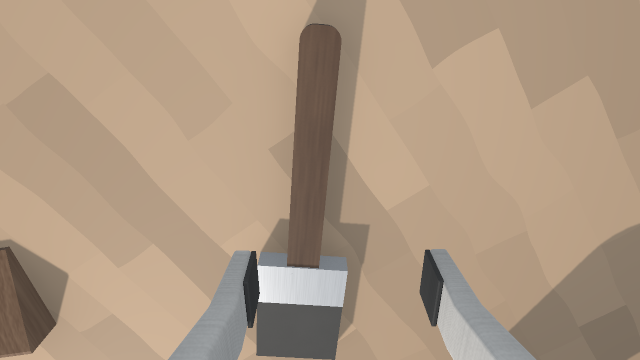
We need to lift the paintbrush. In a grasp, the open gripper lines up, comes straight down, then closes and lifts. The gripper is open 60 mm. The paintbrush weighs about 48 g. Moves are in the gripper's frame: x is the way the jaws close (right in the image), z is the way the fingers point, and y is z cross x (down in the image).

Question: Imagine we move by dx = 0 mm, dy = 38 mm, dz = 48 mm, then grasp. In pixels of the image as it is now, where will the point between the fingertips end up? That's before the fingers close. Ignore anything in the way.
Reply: (333, 272)

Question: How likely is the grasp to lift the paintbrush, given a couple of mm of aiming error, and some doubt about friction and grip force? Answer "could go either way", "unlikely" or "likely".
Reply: unlikely
